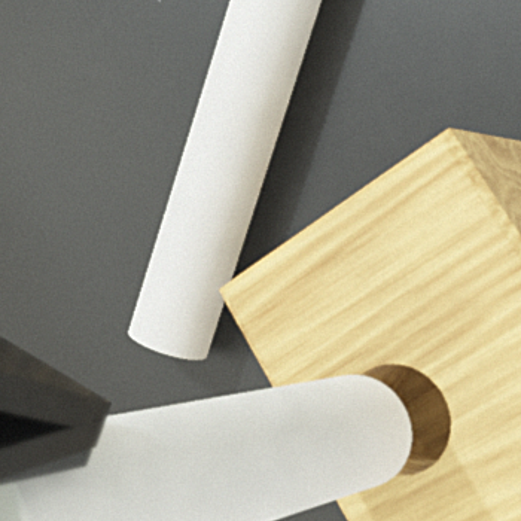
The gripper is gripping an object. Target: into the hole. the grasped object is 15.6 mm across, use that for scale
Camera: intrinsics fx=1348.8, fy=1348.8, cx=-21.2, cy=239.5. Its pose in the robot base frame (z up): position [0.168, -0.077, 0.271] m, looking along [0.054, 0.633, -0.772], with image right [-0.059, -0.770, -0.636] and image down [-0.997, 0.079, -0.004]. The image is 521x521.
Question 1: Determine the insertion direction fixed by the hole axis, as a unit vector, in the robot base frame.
[0.00, 0.00, -1.00]
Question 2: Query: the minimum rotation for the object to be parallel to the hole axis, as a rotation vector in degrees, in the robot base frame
[0, 0, 0]
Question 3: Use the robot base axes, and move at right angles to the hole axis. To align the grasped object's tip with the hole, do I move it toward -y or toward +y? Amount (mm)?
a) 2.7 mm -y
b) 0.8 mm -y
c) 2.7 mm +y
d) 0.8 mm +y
a
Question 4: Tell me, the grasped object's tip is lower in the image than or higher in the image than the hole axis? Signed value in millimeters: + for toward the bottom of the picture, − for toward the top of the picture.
0.2
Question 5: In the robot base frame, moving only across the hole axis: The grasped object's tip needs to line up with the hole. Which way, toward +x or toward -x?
+x
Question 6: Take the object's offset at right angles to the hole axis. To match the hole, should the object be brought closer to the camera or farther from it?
Closer
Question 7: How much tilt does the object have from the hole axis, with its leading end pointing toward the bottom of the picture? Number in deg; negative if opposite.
0
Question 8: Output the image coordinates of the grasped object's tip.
(356, 431)
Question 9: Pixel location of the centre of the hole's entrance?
(395, 419)
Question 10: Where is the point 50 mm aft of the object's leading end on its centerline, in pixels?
(167, 478)
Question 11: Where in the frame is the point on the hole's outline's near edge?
(448, 406)
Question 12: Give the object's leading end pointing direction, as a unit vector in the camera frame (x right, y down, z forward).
[0.64, 0.00, 0.77]
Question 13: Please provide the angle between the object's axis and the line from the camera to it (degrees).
25 deg
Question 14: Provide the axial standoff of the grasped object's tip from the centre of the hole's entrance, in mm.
7.3 mm
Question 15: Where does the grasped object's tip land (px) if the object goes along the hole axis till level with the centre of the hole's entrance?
(378, 425)
